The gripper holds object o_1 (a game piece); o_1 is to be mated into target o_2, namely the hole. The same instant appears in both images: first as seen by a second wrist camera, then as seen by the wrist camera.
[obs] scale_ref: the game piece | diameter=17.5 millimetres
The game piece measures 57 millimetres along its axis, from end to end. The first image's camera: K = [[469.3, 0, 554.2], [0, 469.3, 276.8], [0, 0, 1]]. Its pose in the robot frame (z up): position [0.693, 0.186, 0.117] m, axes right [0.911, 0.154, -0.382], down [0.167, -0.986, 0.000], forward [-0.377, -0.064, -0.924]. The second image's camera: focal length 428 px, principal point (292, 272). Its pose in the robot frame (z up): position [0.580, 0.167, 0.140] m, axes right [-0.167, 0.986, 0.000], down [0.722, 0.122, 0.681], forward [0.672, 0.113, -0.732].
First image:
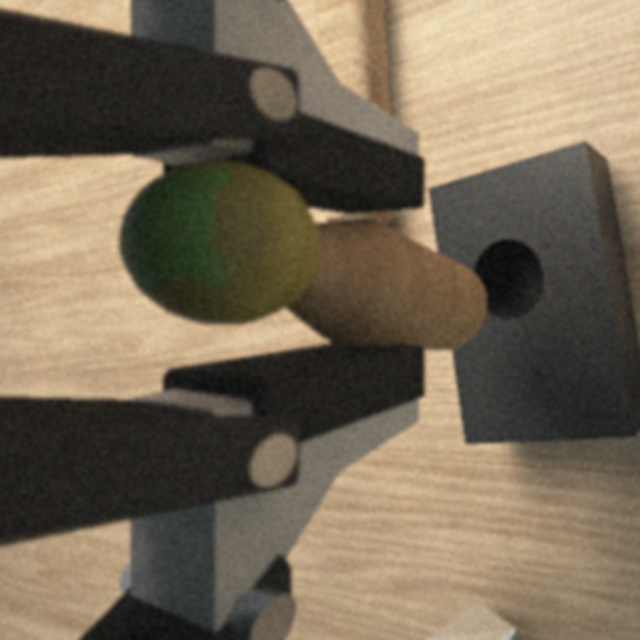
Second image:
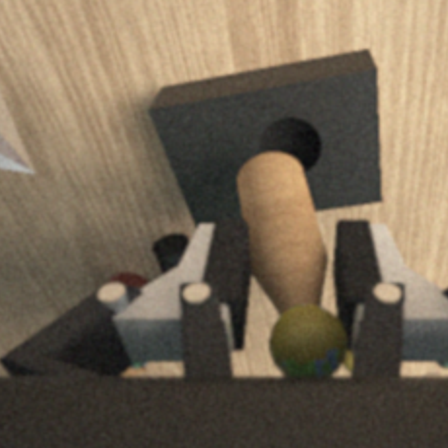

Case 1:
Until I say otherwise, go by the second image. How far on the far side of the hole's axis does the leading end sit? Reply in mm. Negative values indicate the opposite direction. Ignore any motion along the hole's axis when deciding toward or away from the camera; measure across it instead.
-2
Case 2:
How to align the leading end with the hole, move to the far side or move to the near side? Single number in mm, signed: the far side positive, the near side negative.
+2
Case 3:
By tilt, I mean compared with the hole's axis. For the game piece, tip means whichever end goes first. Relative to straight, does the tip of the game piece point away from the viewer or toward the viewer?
toward
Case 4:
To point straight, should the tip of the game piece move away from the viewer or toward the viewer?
away
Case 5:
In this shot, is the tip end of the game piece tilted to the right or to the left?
It's tilted to the left.
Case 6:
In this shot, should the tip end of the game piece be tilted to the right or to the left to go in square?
It should be tilted to the right.
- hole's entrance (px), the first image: (507, 279)
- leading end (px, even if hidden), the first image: (445, 306)
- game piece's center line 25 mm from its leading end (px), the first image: (373, 285)
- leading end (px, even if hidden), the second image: (270, 178)
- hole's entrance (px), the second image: (290, 148)
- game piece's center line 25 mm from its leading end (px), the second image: (286, 250)
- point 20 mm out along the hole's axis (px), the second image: (290, 182)
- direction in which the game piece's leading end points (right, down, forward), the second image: [-0.18, -0.79, 0.58]
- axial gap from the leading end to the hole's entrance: 22 mm
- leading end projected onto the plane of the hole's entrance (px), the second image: (273, 141)
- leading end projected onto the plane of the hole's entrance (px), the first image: (499, 301)
